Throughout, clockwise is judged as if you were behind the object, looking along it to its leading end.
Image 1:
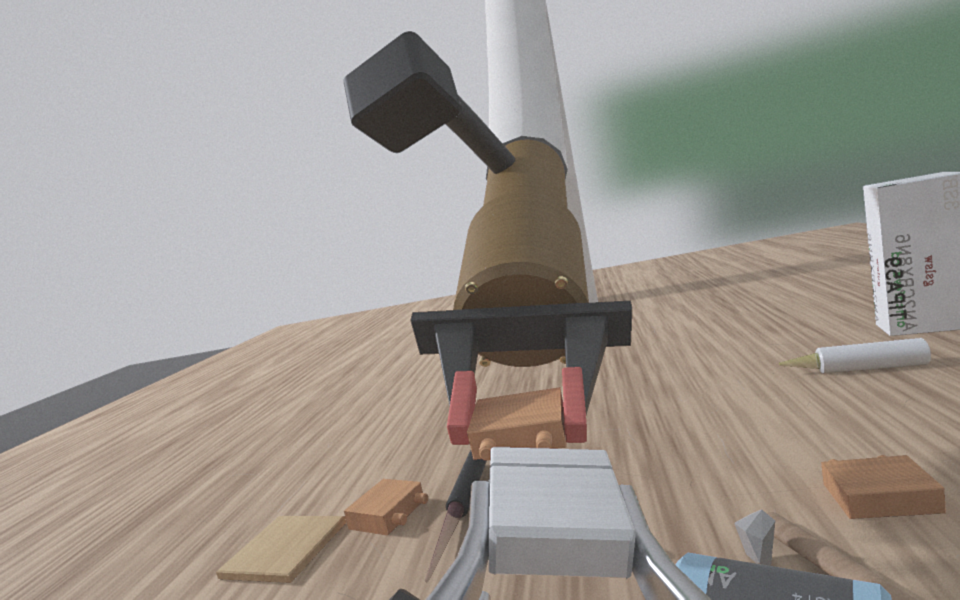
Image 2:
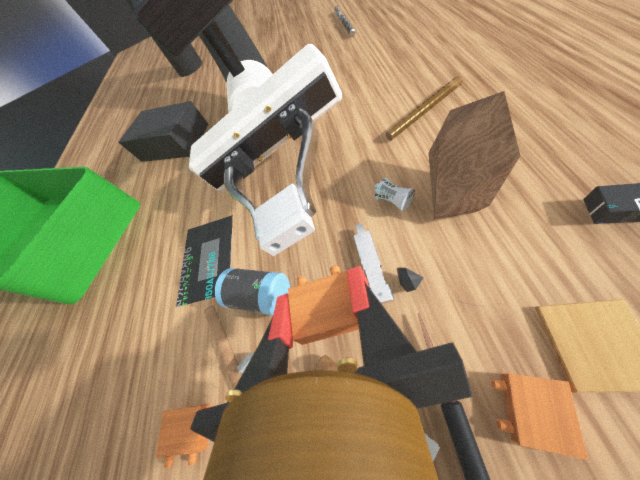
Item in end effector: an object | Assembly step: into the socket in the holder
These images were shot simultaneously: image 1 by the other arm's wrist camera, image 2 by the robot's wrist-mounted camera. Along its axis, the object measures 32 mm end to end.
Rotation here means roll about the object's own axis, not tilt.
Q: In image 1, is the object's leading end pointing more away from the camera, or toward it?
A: Toward
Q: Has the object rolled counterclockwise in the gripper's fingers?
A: No
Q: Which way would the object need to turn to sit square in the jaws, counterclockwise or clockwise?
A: Counterclockwise
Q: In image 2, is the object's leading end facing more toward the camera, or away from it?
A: Away
